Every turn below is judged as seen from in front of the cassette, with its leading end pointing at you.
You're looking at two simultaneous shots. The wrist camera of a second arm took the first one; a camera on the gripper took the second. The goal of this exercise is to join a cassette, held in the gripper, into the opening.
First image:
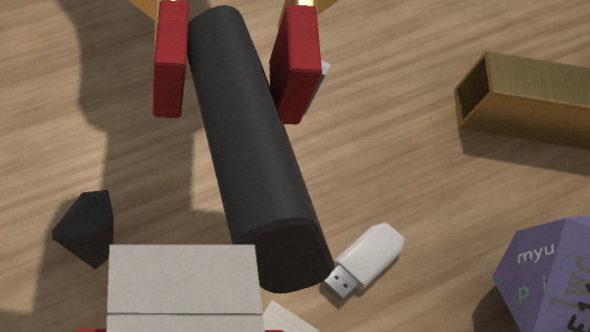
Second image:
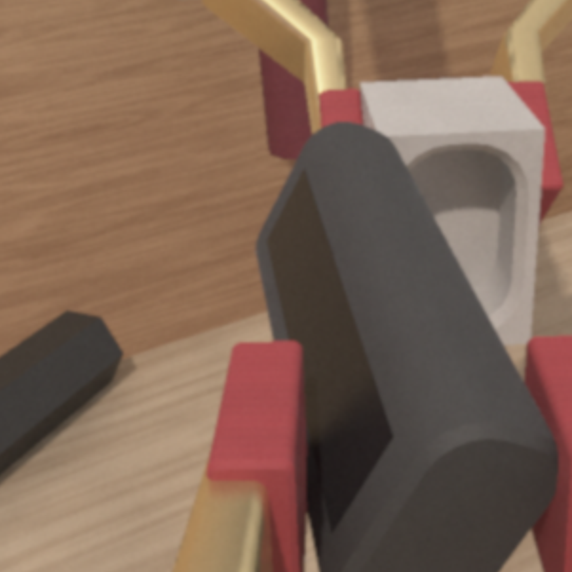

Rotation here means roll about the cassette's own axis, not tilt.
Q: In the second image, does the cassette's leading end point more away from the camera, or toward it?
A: Away
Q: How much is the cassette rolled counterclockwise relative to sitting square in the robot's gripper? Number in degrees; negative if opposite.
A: 28
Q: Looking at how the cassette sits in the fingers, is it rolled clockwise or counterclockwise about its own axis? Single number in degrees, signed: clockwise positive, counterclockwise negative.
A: -28
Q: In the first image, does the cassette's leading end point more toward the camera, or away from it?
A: Toward
